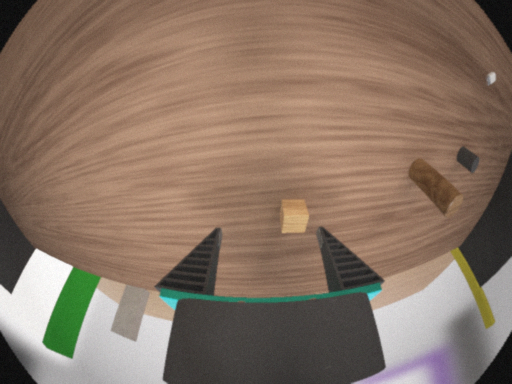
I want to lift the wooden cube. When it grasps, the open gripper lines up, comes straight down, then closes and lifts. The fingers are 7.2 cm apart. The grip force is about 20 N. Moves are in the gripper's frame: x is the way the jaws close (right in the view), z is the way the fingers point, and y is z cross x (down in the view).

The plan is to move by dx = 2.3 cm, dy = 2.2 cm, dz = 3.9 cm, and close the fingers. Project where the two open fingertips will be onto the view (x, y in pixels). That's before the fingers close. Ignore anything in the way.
(254, 217) and (324, 216)

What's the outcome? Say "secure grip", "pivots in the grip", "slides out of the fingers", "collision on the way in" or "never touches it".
secure grip

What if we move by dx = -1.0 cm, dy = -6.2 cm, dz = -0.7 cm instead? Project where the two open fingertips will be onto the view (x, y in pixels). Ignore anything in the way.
(189, 160) and (325, 160)

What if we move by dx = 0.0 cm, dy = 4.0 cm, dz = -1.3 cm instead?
(226, 272) and (308, 271)

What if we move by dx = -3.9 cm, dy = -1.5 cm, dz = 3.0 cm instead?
(181, 191) and (265, 191)

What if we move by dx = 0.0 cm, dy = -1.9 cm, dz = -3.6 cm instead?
(208, 255) and (338, 253)
